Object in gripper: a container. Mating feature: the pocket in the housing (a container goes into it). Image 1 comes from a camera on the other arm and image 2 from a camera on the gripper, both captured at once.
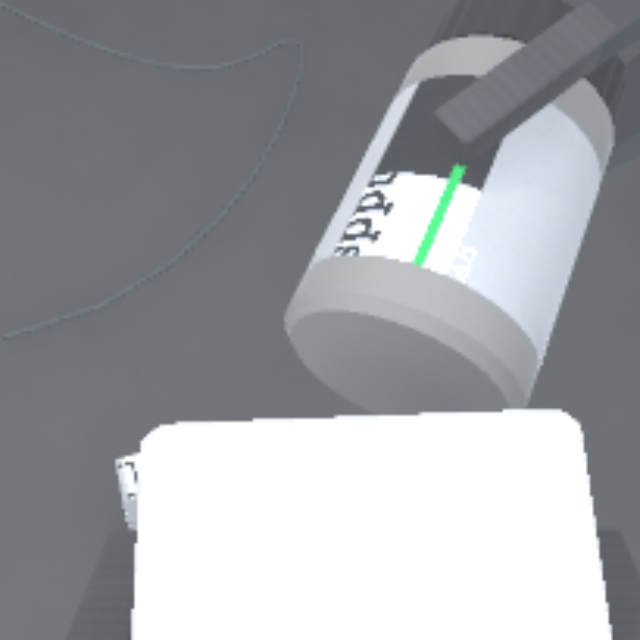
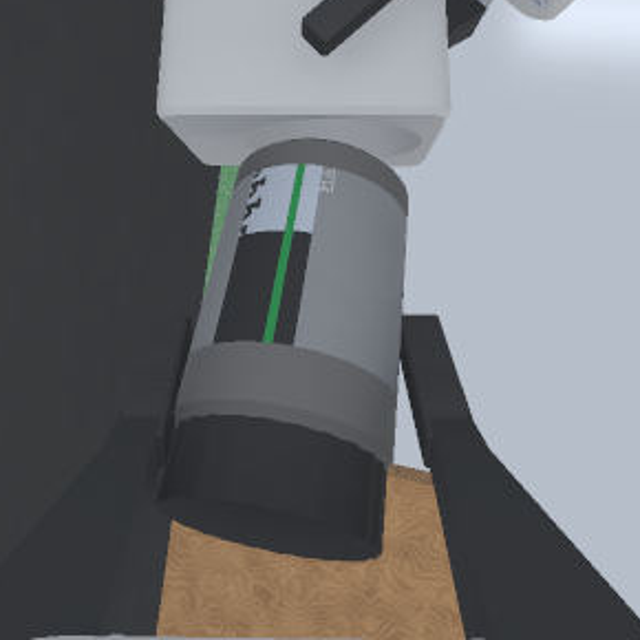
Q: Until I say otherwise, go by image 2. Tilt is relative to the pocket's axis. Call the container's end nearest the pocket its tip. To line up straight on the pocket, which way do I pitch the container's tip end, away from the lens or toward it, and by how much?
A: Toward the lens, 25°
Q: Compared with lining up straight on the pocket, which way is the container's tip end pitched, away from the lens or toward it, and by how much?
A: Away from the lens, 25°
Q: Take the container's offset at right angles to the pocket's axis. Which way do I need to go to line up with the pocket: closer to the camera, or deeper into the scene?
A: Deeper into the scene.
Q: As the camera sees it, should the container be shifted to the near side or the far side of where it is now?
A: the far side
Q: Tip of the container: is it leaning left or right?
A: Right.
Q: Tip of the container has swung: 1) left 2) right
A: 2
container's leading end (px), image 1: (396, 378)
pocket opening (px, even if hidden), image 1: (362, 456)
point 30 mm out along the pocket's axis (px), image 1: (352, 267)
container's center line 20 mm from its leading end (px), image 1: (440, 274)
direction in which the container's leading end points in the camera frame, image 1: [-0.37, 0.78, -0.51]
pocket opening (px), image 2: (331, 143)
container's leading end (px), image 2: (321, 187)
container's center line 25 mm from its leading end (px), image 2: (306, 284)
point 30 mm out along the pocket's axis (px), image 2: (331, 267)
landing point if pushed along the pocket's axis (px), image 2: (322, 137)
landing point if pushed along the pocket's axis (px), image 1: (402, 457)
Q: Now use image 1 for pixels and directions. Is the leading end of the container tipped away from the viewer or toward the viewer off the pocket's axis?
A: toward
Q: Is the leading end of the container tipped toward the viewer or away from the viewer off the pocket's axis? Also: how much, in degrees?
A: 10 degrees toward
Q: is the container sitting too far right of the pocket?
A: yes
